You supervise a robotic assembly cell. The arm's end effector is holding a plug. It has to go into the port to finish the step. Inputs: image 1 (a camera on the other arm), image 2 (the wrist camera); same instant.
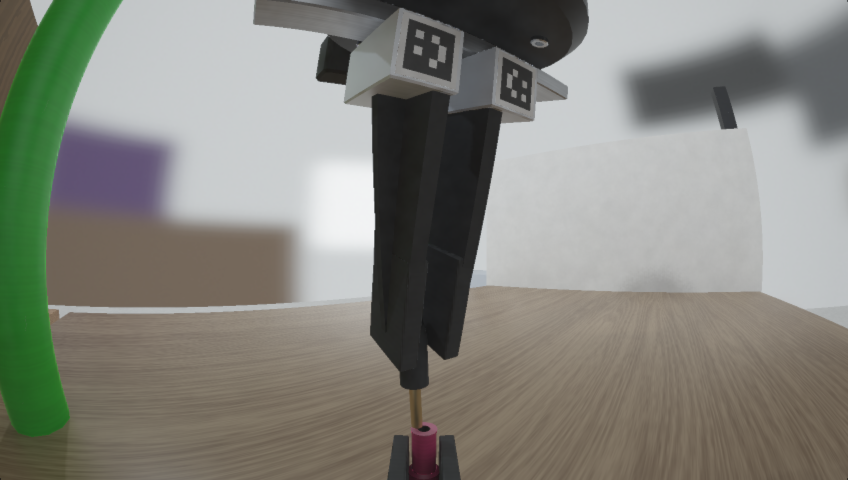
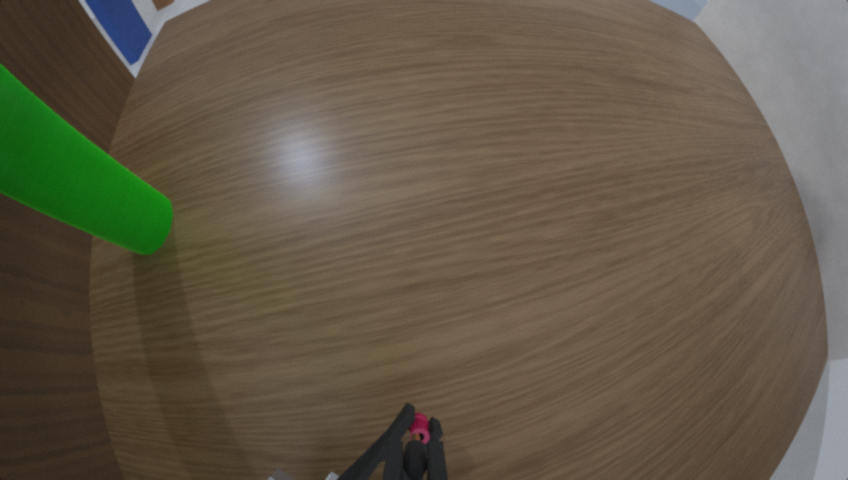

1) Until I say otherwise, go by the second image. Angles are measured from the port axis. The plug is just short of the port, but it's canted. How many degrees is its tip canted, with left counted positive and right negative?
-3°
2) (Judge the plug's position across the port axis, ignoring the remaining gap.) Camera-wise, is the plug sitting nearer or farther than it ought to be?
nearer
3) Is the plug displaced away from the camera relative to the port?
No
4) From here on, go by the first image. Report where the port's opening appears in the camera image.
x=423, y=428
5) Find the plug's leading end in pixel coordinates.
x=417, y=426
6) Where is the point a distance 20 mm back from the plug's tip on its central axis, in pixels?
x=414, y=378
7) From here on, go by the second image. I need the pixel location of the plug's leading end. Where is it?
x=415, y=435
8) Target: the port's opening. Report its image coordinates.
x=420, y=436
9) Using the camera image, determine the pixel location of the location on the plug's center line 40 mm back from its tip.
x=415, y=470
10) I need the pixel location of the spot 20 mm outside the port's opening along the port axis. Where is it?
x=422, y=451
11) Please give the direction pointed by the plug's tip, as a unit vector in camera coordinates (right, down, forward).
[-0.02, 0.29, 0.96]
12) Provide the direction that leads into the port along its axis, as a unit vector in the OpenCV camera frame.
[-0.07, 0.29, 0.96]
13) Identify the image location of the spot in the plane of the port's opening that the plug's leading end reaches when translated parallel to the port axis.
x=415, y=435
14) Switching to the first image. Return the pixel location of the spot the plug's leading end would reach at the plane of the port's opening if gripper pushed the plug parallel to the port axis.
x=417, y=429
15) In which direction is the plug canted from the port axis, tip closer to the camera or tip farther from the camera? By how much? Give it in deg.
Farther, 2°
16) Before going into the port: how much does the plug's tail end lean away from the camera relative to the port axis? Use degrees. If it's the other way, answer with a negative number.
-2
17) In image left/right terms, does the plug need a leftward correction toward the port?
No
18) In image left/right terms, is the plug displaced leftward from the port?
Yes
